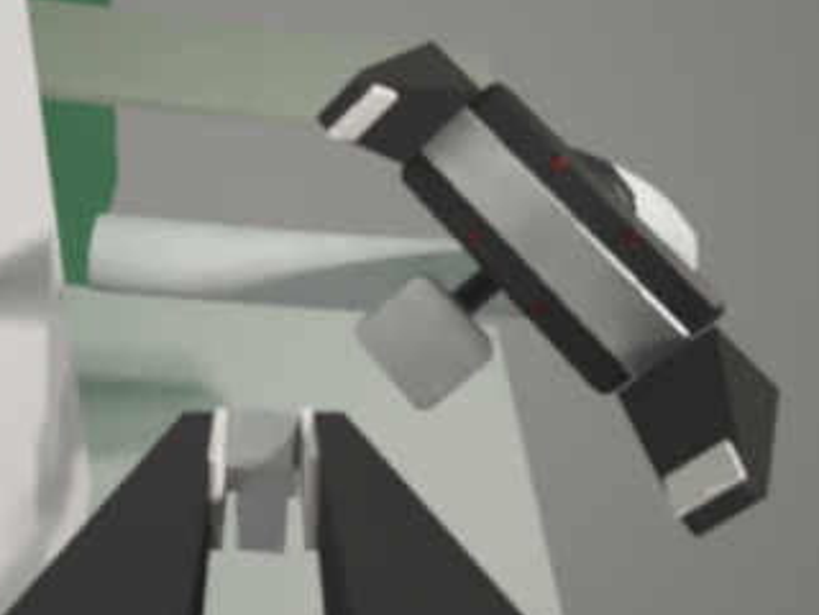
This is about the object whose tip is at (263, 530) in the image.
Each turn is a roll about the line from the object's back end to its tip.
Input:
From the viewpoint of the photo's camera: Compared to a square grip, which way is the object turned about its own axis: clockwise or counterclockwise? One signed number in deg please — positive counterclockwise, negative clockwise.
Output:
-6
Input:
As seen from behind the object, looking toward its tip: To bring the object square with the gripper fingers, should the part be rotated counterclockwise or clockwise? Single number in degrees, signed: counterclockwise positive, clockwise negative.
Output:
6
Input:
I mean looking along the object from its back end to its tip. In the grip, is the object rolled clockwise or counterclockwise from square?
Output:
clockwise
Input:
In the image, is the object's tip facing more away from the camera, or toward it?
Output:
away
